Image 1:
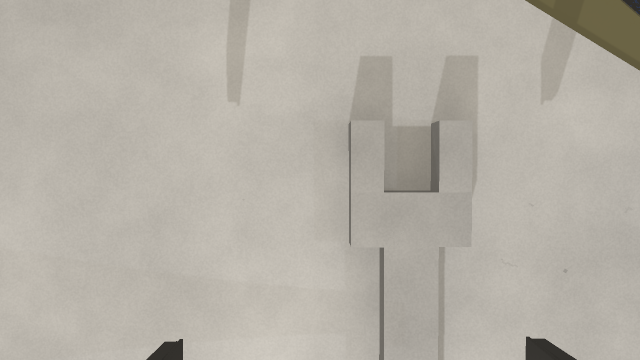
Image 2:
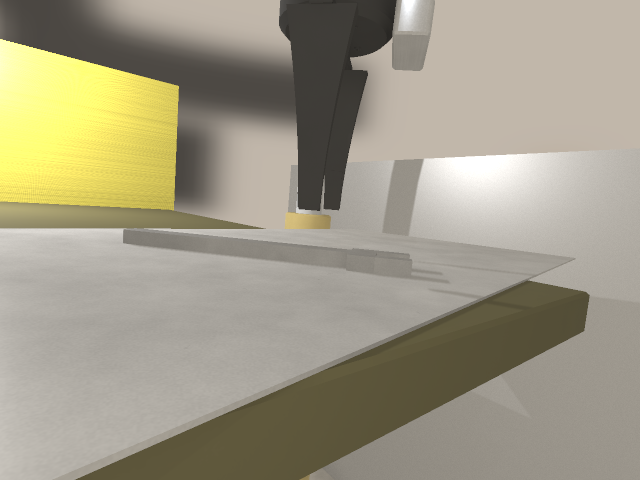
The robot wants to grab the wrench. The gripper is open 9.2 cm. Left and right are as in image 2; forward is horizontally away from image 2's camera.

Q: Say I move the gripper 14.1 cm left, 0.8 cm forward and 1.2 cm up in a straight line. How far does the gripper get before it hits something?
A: All the way
